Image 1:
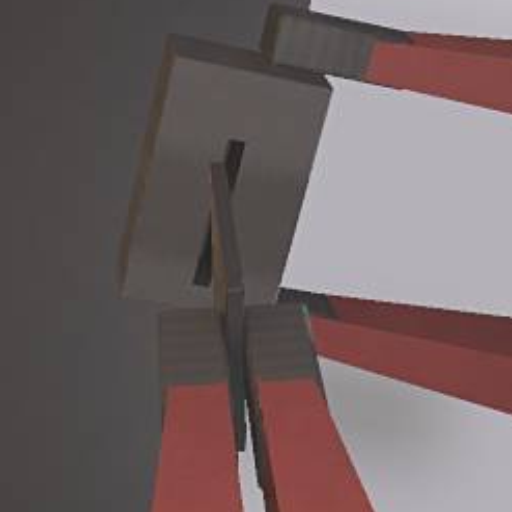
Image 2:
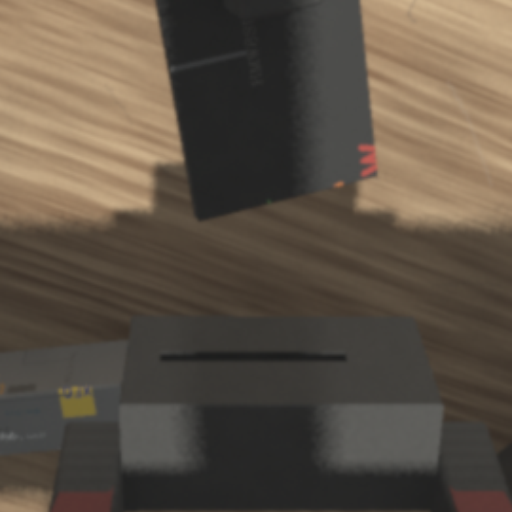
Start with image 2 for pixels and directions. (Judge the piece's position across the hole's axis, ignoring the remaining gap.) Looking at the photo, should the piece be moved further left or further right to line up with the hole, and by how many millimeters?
Further left, 3.8 mm
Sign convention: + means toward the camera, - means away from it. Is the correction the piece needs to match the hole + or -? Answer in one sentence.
The correction is +.
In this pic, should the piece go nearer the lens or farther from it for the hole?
Nearer
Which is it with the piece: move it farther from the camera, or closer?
Move it closer to the camera, 3.1 mm.
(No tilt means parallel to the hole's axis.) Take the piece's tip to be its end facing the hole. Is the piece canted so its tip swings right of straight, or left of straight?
Right
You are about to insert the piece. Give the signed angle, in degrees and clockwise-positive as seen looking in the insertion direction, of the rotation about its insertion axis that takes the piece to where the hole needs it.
+15°
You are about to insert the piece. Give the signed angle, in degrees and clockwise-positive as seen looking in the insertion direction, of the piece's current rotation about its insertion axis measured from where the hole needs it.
-15°
